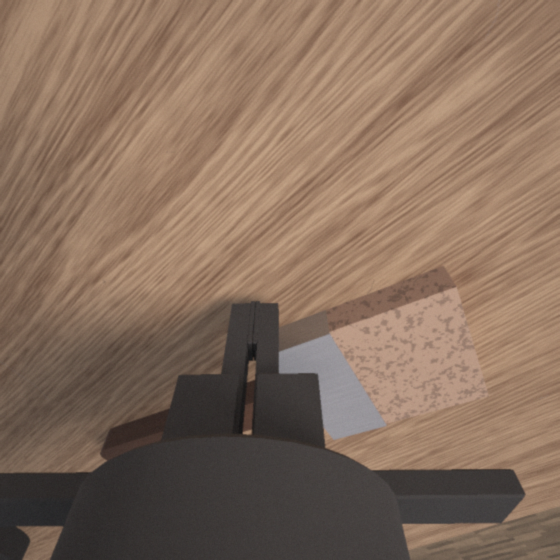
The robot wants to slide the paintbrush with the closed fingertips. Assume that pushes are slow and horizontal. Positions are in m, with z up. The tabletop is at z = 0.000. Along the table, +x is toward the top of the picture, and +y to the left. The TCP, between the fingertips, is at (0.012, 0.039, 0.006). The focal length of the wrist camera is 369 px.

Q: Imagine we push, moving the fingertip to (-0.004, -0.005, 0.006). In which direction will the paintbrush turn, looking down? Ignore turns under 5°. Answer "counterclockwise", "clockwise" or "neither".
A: clockwise

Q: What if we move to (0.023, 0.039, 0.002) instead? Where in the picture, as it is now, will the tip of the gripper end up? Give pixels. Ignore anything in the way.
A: (255, 279)
